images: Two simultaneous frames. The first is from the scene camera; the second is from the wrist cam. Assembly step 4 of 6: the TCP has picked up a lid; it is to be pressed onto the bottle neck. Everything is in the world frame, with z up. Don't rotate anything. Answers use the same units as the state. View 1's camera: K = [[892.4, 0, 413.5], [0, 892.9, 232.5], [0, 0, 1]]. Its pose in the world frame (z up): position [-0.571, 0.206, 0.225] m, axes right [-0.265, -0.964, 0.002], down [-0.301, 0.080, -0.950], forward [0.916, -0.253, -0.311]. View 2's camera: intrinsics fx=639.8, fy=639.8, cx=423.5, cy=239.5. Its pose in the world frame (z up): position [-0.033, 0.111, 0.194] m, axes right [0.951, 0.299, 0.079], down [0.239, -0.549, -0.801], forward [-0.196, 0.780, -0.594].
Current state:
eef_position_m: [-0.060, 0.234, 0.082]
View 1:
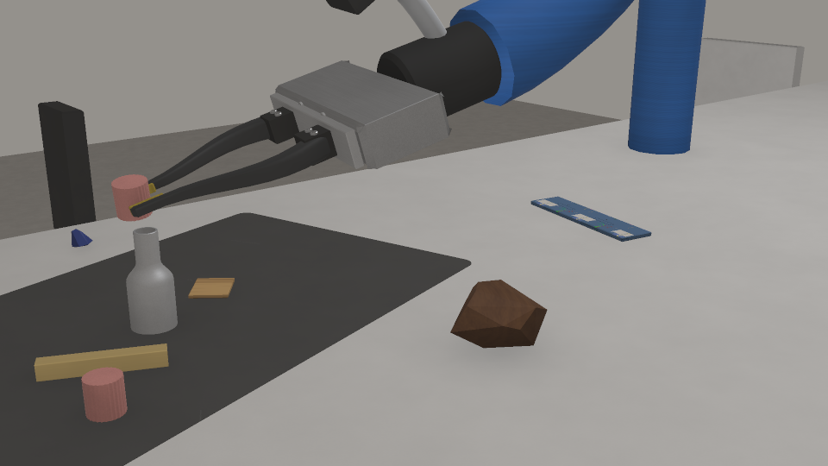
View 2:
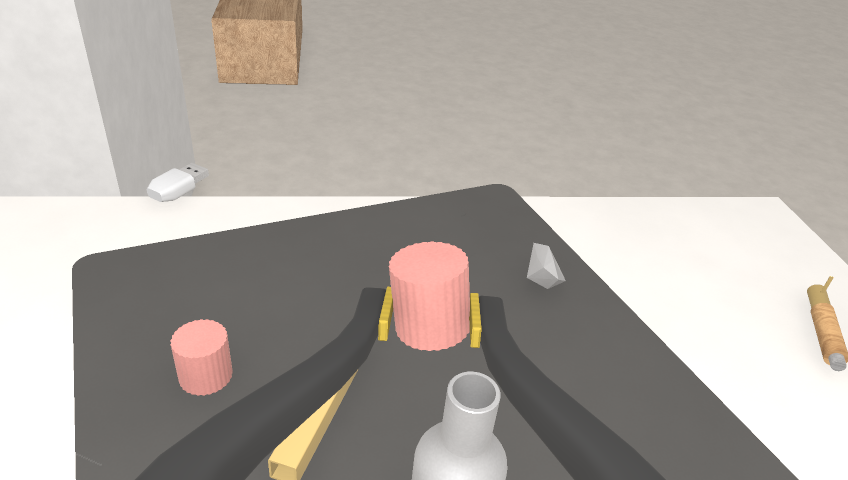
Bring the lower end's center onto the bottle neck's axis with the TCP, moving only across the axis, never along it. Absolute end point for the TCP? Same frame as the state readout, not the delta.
[-0.046, 0.230, 0.082]

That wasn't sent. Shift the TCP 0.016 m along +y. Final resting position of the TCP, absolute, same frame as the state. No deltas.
[-0.060, 0.250, 0.082]
